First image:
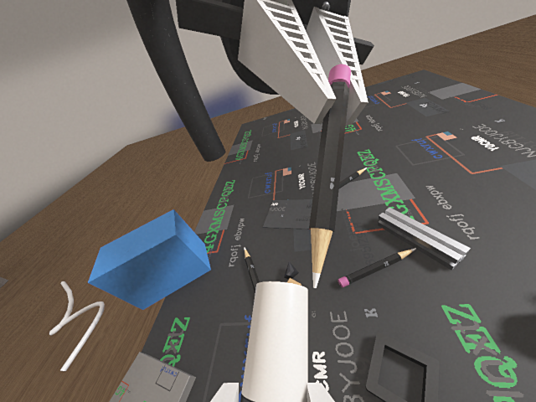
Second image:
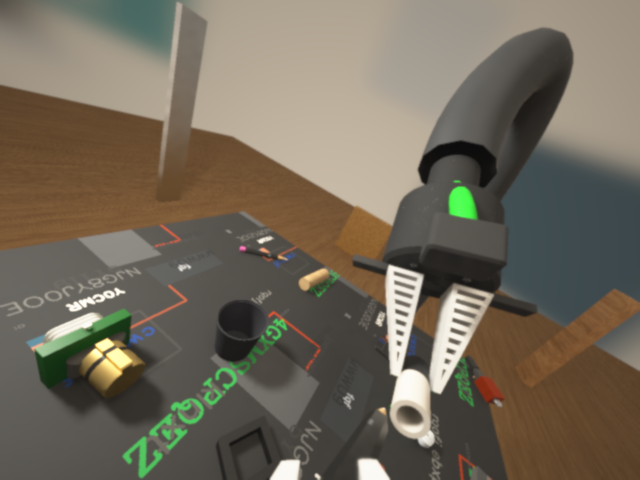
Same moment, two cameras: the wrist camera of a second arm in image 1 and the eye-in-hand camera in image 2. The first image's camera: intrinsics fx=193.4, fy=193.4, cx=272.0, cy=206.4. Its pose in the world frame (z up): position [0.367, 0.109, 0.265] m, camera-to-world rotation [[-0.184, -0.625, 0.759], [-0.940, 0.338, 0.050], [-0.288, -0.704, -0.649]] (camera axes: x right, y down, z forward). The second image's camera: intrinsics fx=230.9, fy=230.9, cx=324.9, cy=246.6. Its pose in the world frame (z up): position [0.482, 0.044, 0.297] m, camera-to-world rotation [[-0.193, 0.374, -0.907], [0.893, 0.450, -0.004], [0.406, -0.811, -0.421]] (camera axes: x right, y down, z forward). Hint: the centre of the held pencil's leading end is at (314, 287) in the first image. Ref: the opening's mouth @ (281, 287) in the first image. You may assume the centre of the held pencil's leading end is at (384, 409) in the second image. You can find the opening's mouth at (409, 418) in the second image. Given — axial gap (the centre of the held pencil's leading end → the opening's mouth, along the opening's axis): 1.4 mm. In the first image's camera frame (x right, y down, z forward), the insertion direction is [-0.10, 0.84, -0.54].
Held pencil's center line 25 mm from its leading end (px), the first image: (322, 221)
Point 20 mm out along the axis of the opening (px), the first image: (285, 237)
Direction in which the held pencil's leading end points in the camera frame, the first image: [-0.16, 0.97, -0.19]
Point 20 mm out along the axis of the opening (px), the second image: (406, 452)
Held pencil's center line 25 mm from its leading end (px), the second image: (376, 424)
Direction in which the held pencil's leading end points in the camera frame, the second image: [0.35, 0.36, 0.86]
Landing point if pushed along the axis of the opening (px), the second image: (384, 407)
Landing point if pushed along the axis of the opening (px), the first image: (314, 291)
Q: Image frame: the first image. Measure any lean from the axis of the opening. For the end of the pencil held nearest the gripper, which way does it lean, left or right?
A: right
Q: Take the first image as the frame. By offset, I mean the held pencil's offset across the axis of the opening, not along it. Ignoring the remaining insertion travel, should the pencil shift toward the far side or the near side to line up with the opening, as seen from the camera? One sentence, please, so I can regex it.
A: It should shift toward the near side.
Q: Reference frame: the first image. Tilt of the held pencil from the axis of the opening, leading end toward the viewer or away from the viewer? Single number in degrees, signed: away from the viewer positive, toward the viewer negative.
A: 21
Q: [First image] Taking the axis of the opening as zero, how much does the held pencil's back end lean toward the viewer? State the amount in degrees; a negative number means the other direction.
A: 21
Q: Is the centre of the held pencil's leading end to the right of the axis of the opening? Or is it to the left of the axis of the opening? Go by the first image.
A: Right
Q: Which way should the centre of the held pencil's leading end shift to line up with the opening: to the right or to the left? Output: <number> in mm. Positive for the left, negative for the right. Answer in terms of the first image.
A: 12.1
